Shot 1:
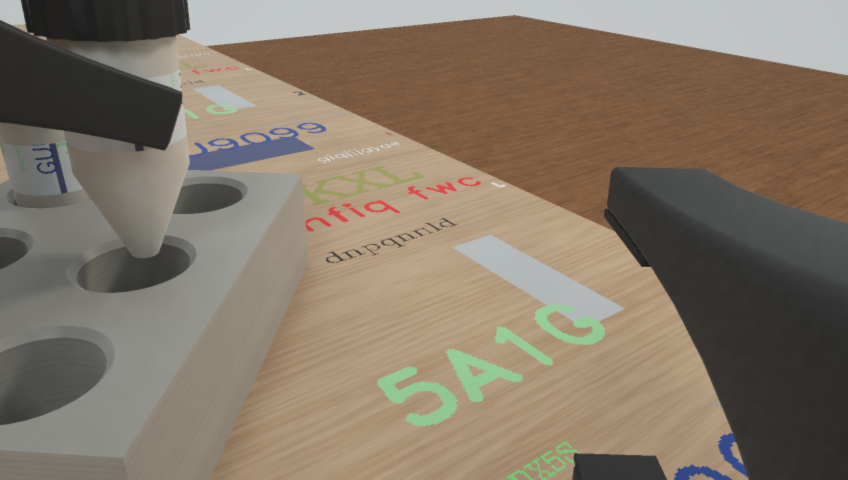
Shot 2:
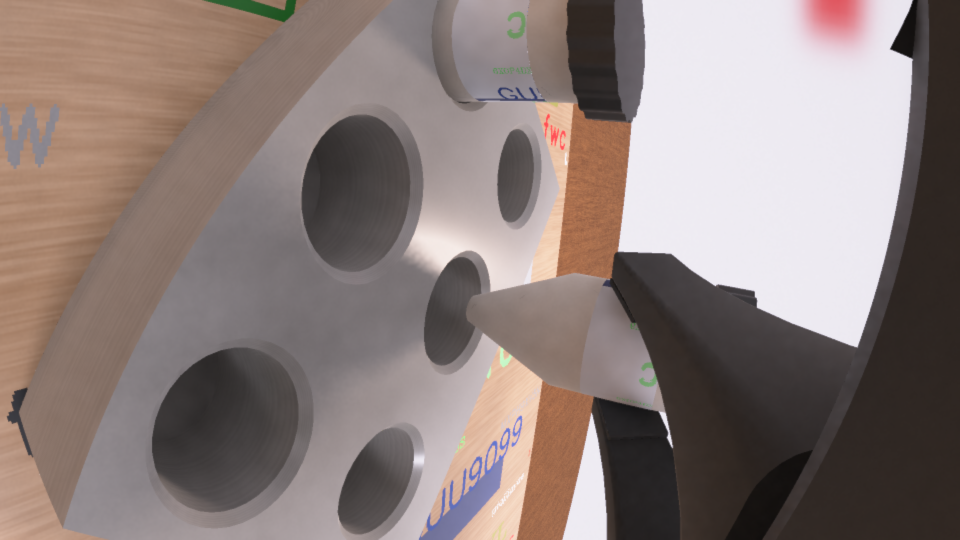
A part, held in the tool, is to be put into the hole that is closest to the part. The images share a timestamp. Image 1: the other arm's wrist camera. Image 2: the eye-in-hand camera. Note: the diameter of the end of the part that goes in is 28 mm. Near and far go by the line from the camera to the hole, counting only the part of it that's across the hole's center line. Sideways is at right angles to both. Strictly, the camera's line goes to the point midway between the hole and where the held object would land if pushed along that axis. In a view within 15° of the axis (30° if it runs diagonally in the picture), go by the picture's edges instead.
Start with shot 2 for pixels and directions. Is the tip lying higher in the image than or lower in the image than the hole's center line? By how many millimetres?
higher, 2.0 mm

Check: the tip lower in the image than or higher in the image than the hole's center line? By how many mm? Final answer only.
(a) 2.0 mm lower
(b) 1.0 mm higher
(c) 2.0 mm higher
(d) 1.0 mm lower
c

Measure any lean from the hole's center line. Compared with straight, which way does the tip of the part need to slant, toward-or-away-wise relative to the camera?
Away from the camera

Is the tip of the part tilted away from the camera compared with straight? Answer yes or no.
no

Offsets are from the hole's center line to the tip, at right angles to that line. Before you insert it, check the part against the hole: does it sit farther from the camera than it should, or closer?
Farther
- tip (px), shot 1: (145, 252)
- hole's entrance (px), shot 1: (133, 261)
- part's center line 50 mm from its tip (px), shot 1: (118, 68)
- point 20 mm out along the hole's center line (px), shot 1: (119, 193)
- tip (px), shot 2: (472, 308)
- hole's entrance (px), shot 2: (460, 313)
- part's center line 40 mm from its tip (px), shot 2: (623, 342)
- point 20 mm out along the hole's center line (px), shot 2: (532, 330)
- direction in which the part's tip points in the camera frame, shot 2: [-0.90, -0.17, 0.40]
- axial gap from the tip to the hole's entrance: 1.3 mm
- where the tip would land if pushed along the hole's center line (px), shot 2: (468, 307)
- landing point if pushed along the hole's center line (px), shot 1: (146, 256)

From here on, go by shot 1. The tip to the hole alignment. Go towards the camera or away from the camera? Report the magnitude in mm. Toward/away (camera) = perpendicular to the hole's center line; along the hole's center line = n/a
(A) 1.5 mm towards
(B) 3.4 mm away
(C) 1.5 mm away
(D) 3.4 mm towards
A

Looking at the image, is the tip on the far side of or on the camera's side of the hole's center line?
far side
